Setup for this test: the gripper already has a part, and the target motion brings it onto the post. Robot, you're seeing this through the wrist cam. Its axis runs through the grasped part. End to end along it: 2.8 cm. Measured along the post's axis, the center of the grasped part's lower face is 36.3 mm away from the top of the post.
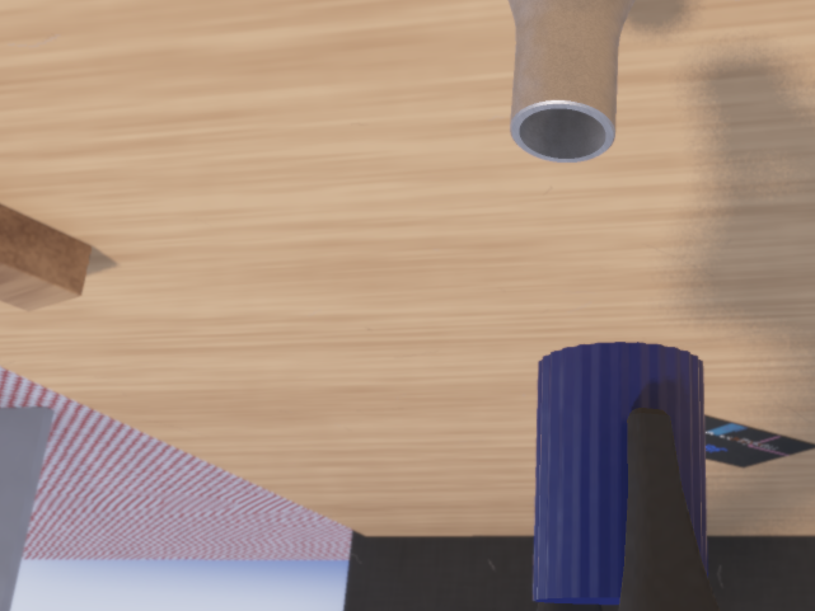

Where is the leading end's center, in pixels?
(620, 366)

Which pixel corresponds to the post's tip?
(562, 134)

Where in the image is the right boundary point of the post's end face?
(615, 137)

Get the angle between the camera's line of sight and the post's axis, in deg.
56

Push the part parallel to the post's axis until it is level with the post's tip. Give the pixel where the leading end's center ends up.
(627, 110)

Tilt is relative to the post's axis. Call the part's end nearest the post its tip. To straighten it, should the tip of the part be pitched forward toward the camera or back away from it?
The tip should be pitched back away from the camera.

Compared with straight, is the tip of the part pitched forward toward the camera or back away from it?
The tip is pitched forward toward the camera.

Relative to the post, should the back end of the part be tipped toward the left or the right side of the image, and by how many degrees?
Toward the left side, 2 degrees

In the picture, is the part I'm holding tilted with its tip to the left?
Yes

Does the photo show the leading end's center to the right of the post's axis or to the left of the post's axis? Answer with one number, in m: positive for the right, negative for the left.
0.0087

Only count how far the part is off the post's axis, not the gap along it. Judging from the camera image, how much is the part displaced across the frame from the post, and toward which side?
8.7 mm toward the right

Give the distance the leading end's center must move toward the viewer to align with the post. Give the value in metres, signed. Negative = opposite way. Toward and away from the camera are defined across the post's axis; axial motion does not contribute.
-0.0062
